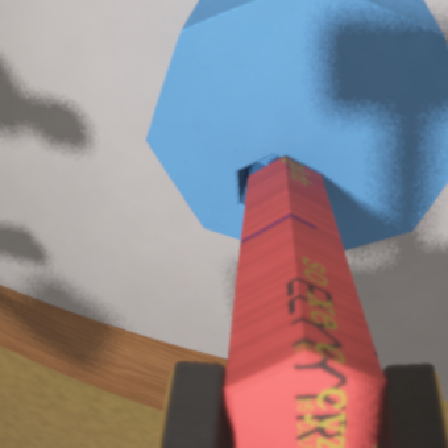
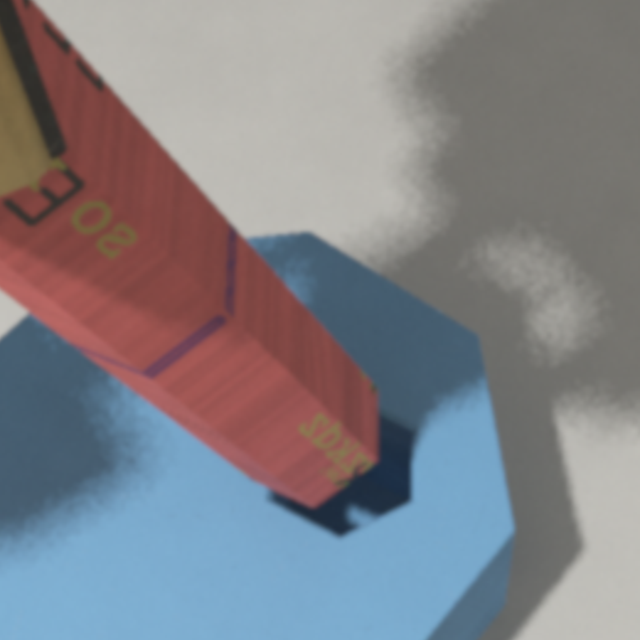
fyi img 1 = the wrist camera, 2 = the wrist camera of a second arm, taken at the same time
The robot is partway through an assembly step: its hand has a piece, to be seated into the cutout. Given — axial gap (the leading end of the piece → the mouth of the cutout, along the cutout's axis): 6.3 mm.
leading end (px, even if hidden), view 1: (285, 194)
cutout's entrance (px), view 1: (274, 189)
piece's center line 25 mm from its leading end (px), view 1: (287, 218)
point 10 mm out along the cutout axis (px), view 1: (273, 206)
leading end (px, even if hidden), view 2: (317, 437)
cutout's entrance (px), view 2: (343, 462)
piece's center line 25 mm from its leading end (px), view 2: (261, 385)
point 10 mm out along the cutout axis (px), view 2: (339, 438)
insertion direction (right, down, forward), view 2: [-0.01, 0.47, 0.88]
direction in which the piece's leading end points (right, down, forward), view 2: [0.32, 0.34, 0.88]
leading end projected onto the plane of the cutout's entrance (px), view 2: (319, 452)
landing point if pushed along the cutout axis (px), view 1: (285, 184)
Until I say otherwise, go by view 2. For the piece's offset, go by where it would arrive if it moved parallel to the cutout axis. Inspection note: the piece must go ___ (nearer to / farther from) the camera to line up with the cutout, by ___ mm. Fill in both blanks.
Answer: Nearer to, 3.2 mm
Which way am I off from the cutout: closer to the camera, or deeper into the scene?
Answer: Deeper into the scene.
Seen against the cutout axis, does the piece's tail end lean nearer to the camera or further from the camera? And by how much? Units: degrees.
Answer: nearer, 4°
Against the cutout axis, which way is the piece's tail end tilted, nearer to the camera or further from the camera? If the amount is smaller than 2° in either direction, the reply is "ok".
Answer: nearer
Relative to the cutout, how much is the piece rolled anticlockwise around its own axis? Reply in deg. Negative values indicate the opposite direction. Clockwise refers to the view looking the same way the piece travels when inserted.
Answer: 0
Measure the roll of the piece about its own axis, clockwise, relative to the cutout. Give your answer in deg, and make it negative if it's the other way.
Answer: 0
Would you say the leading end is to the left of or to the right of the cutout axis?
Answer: left
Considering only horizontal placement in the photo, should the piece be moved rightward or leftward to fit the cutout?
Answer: It should be moved rightward.
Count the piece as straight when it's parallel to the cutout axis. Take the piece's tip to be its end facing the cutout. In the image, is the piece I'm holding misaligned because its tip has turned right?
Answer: Yes
